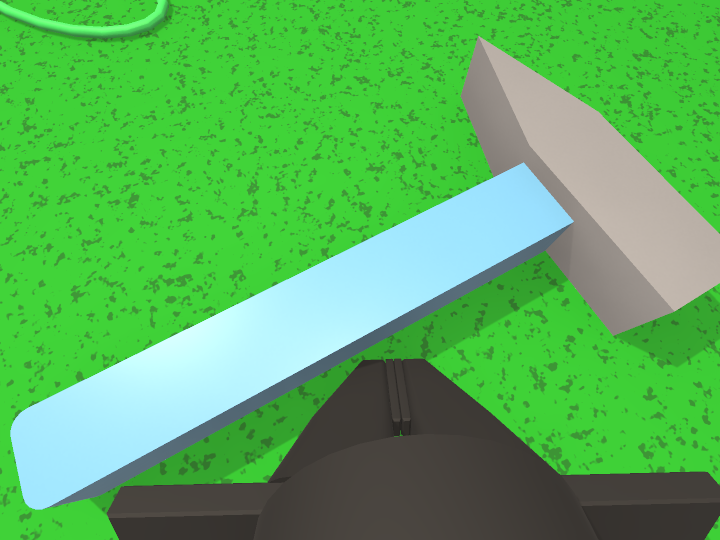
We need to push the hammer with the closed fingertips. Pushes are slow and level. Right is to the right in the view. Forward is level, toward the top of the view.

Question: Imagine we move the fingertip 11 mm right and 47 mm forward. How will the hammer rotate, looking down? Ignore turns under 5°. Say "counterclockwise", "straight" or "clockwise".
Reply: clockwise

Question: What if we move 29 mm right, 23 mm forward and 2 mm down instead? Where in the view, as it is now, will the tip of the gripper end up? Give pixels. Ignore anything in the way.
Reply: (479, 293)

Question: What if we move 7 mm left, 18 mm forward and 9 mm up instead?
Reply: (369, 298)

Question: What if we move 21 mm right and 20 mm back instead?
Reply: (472, 439)
